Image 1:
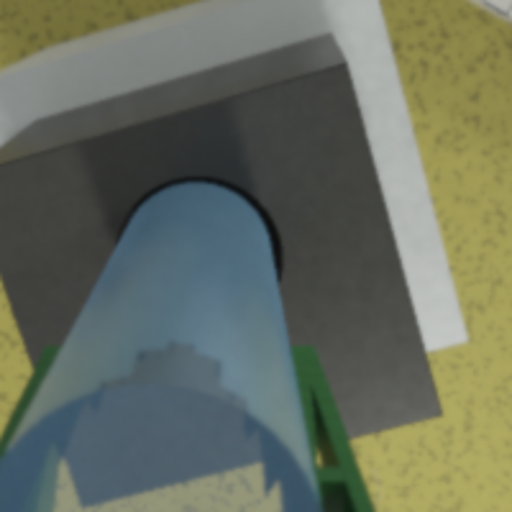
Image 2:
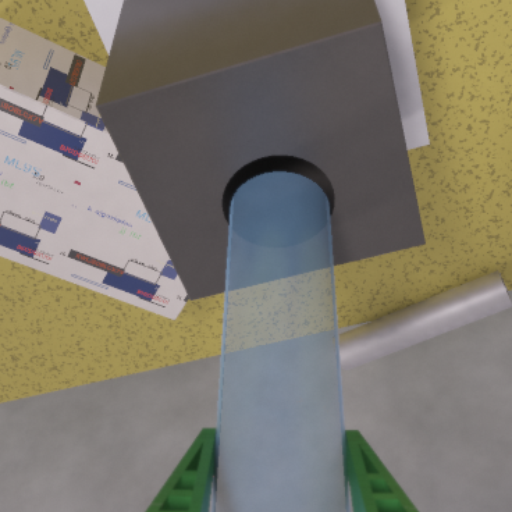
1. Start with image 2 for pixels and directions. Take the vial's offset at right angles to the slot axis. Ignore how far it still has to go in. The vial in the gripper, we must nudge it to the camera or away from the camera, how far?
To the camera, 0.9 mm.
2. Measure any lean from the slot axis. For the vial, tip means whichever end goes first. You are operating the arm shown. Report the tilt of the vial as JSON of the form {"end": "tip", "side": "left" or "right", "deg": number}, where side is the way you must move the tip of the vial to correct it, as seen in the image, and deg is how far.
{"end": "tip", "side": "left", "deg": 3}
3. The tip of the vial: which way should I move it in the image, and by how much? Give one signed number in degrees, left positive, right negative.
3°
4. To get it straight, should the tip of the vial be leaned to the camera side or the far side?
Lean it 4° to the far side.
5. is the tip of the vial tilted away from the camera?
no
